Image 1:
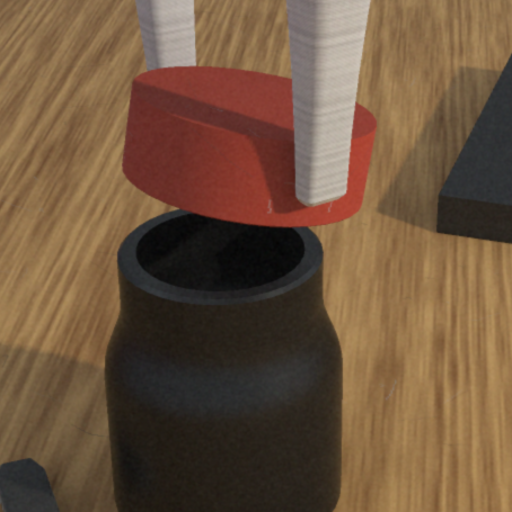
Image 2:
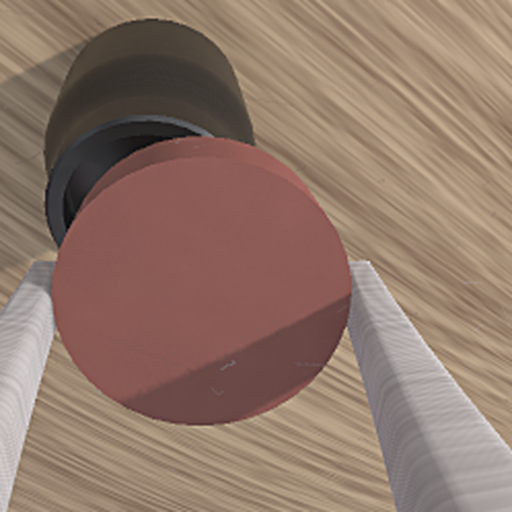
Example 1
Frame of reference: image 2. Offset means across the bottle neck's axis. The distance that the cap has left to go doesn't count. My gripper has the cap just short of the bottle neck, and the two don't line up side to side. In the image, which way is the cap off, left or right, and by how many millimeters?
Right, 10.9 mm

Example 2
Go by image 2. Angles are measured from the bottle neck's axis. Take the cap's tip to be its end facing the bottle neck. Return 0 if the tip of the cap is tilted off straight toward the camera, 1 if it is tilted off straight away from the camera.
1

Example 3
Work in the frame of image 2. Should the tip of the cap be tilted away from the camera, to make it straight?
No

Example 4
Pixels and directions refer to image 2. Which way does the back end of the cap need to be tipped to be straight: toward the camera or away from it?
The back end needs to be tipped away from the camera.

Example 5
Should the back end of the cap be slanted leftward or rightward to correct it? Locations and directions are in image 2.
It should be slanted rightward.
